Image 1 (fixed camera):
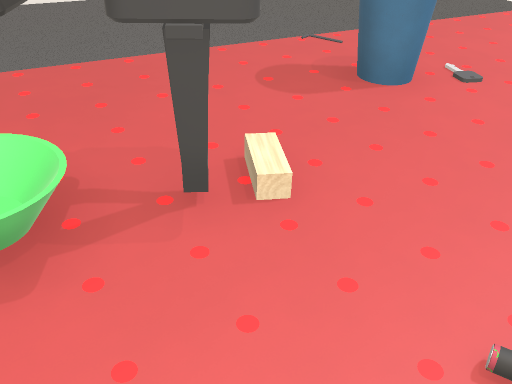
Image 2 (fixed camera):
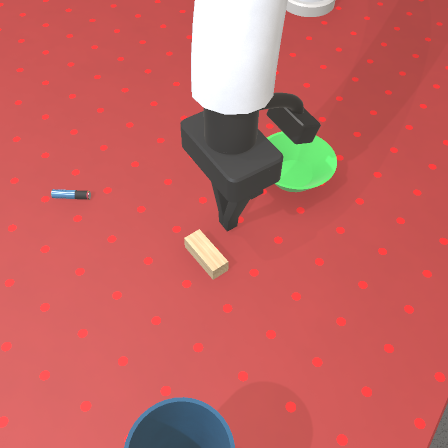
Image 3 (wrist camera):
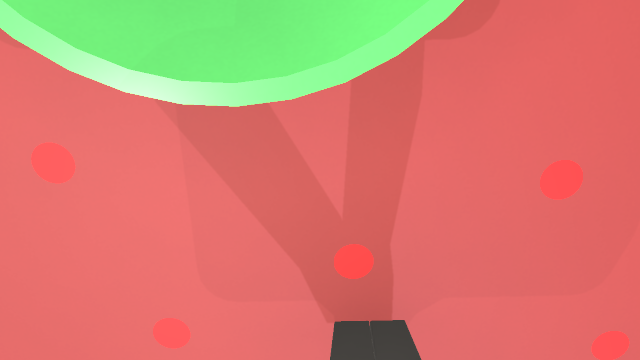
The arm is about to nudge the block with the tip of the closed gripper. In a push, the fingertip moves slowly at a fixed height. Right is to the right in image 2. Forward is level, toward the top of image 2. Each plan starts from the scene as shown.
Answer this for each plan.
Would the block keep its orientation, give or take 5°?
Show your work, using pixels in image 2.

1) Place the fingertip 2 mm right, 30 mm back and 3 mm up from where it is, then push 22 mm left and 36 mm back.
Center of mass: [206, 254]
Path: [229, 244] to [208, 272]
Looking along the push, its line passes 16 mm left of the center of mass.
Pushing on the left turns it clockwise.
Answer: No.

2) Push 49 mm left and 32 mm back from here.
Center of mass: [206, 254]
Path: [228, 223] to [183, 246]
Looking along the push, its line passes 21 mm right of the center of mass.
Pushing on the right turns it counterclockwise.
Answer: No.

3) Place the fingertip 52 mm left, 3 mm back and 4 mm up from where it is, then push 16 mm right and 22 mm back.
Center of mass: [206, 254]
Path: [180, 223] to [195, 239]
The line of the push goes through the center of mass.
That leaves almost no lever to turn it.
Answer: Yes.

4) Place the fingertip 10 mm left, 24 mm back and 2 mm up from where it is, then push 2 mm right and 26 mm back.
Center of mass: [206, 254]
Path: [219, 240] to [221, 260]
Looking along the push, its line passes 16 mm left of the center of mass.
Pushing on the left turns it clockwise.
Answer: No.

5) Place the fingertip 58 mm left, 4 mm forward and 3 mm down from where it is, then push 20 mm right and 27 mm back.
Center of mass: [206, 254]
Path: [176, 222] to [193, 241]
The line of the push goes through the center of mass.
That leaves almost no lever to turn it.
Answer: Yes.

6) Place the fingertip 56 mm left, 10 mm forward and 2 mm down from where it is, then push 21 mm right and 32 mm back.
Center of mass: [206, 254]
Path: [178, 217] to [195, 241]
The line of the push goes through the center of mass.
That leaves almost no lever to turn it.
Answer: Yes.

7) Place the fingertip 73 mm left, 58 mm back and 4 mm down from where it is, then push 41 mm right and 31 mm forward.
Center of mass: [206, 254]
Path: [159, 269] to [198, 245]
Looking along the push, its line passes 16 mm left of the center of mass.
Pushing on the left turns it clockwise.
Answer: No.
